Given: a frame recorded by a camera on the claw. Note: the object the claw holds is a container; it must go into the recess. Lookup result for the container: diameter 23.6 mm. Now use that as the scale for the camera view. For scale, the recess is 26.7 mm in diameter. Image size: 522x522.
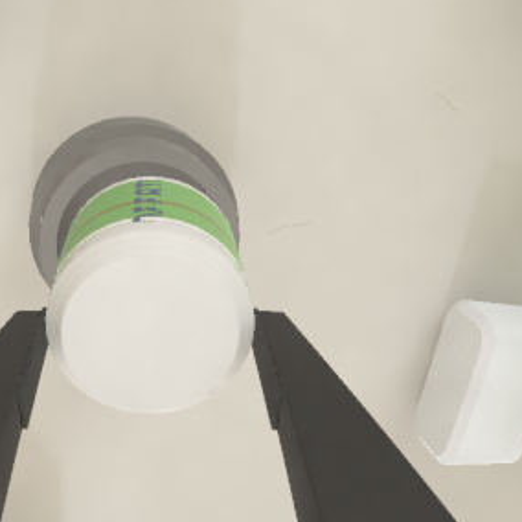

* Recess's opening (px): (141, 244)
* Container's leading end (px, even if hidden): (150, 253)
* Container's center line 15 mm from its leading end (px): (150, 301)
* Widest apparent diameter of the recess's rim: 168 px
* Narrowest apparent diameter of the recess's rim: 158 px
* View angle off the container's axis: 22.9 deg
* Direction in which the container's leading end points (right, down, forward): [0.00, -0.50, 0.87]
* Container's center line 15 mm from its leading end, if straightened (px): (165, 292)
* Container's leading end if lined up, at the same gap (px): (150, 270)
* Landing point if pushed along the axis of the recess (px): (140, 228)
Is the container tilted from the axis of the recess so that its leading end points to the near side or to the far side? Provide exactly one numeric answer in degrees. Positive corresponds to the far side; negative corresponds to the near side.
-1.8
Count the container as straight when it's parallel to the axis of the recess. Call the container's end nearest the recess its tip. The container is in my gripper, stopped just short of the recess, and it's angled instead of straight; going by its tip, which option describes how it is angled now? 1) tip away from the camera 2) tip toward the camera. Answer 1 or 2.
2
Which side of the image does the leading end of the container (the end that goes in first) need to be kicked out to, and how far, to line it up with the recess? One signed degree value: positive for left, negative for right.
8.3°
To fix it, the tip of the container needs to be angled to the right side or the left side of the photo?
It needs to be angled to the left side.
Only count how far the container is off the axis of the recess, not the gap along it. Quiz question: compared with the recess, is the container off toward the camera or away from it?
Toward it
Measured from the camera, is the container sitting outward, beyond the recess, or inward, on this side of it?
Inward
